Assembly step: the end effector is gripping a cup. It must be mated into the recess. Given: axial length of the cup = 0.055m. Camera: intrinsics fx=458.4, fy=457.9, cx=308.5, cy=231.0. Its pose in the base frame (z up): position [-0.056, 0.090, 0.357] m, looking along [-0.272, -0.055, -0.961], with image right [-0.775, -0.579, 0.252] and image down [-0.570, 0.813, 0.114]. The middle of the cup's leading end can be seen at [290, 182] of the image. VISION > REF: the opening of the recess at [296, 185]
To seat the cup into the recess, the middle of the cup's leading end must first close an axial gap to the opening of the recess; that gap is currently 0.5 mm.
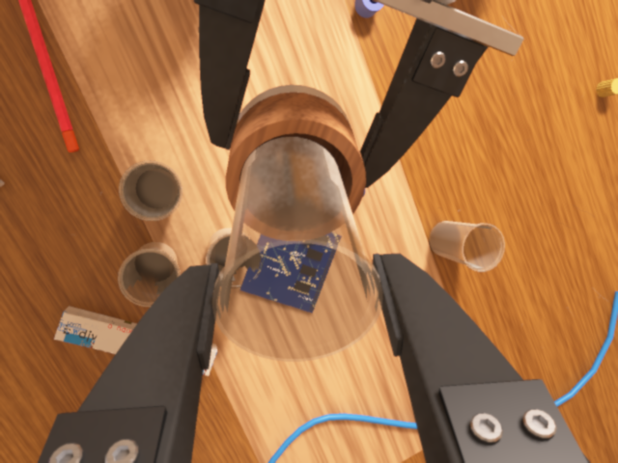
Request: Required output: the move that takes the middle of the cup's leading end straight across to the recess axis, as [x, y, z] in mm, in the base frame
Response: [-2.4, -0.1, -0.4]
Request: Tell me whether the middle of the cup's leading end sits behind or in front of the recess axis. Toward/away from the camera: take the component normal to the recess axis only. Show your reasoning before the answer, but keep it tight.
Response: Tip at [290, 182], recess at [296, 185]
Gap along the axis ≈ 0.5 mm
Pushed straight in, it lands at [290, 181]
Its miss has a component of 4.6 px toward the viewer
Scale that way ≈ 2.71 px/mm
Offset = 4.6 / 2.71 = 1.7 mm
Final answer: In front
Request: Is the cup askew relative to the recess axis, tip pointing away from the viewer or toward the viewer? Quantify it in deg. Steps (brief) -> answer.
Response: If it were straight, the cup would be seen about 30° from end-on
It's seen about 30° from end-on
Its tail end leans 30 - 30 = 0°
Final answer: 0°
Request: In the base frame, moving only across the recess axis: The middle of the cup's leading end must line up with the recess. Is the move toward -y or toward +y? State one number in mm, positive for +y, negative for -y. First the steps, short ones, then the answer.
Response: Move to the right ≈ 1.7 mm, along [-0.74, -0.64, 0.22]
Move away from the viewer ≈ 1.7 mm, along [-0.65, 0.60, -0.47]
y: 1.7 × -0.64 + 1.7 × 0.6 = -0.1 mm
Final answer: -0.1
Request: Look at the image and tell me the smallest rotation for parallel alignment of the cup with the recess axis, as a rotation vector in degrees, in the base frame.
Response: [0, 0, 0]
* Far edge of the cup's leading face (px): [293, 222]
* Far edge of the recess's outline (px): [299, 231]
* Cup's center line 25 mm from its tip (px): [293, 228]
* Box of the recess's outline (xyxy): [239, 133, 352, 231]
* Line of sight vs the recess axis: 31°
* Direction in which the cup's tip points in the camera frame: [-0.06, -0.59, 0.80]
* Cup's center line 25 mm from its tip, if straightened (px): [293, 228]
